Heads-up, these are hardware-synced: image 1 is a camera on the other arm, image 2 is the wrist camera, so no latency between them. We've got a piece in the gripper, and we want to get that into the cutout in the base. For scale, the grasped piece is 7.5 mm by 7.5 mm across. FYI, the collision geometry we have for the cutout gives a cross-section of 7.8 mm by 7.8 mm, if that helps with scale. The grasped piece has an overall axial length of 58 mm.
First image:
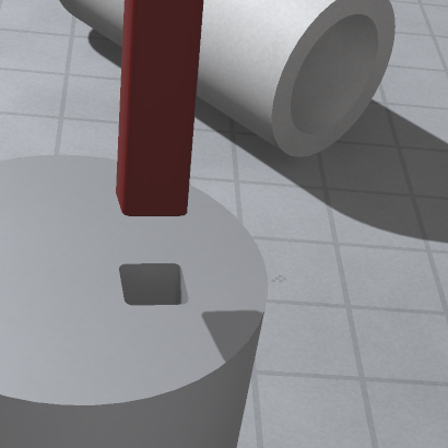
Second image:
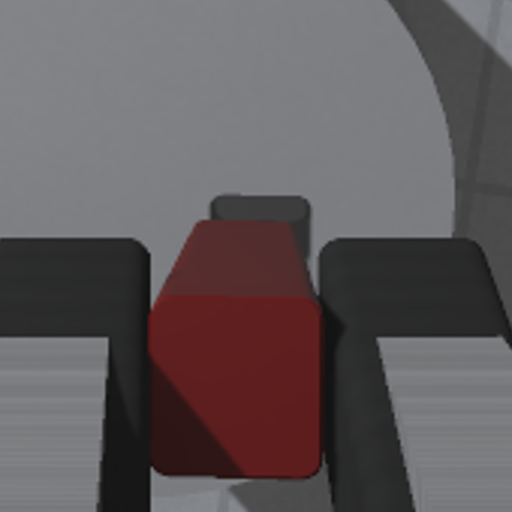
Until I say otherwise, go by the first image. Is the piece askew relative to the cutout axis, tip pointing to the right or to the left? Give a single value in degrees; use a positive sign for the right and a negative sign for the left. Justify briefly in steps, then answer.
Tip at (150,203)
20 mm back along its center line: (161,31)
If it were straight, that would be at (167,47)
The difference has a component of 7.8 px to the left
At about 9.49 px/mm, that's 7.8 / 9.49 = 0.8 mm
Its rear end leans asin(0.8 / 20) = 2° that way, so its tip points to the right
=> 2

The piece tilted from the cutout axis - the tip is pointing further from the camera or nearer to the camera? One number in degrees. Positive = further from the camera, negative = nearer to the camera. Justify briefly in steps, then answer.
Tip at (150,203)
20 mm back along its center line: (161,31)
If it were straight, that would be at (167,47)
The difference has a component of 20.0 px further from the camera
At about 4.48 px/mm, that's 20.0 / 4.48 = 4.5 mm
Its rear end leans asin(4.5 / 20) = 13° that way, so its tip points nearer to the camera
=> -13

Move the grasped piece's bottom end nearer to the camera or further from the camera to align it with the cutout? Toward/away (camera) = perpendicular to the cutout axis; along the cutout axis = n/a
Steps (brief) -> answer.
The first image: tip at (150,203), cutout at (153,283)
The second image: tip at (244,274), cutout at (260,245)
Let g be the gap along the axis, d the offset away from the first image's camera, and s the offset to the right in the first image
s ≈ -1.3 mm
In the first image it looks 9.2 mm out along the axis: 0.77 g + 0.64 d = 9.2
In the second image it looks 2.0 mm out along the axis: 0.29 g - 0.94 d + 0.18 s = 2.0
Solving: g = 11.1 mm, d = 1.0 mm
=> nearer

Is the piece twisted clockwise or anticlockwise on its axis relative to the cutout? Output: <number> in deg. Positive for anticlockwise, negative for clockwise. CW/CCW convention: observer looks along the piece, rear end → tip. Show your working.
Across its tip, its midline runs from (118,203) to (182,203)
Matched to the cutout, that would run from (118,203) to (182,203)
So it's rolled about 0°
=> 0

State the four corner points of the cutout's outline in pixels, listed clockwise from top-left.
(118,263), (180,263), (190,304), (125,305)

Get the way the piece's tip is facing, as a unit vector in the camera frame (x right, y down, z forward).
[-0.08, 0.88, 0.47]

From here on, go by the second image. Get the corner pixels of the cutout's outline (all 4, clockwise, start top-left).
(209,194), (311,196), (311,297), (208,295)

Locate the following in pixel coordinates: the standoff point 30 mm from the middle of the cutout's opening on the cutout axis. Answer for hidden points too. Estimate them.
(258,392)

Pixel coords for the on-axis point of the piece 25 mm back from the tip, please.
(241,309)

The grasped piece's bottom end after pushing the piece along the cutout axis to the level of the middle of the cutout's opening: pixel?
(246,228)

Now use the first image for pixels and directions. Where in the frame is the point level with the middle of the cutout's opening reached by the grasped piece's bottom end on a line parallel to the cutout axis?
(143,277)
